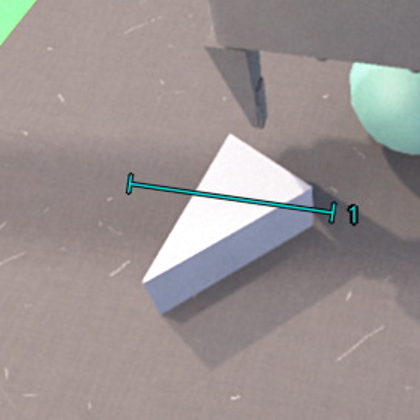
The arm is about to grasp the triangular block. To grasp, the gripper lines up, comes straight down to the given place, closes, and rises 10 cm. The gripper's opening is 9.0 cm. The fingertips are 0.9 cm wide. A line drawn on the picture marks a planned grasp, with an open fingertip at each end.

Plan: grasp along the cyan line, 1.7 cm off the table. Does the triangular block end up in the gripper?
Yes.
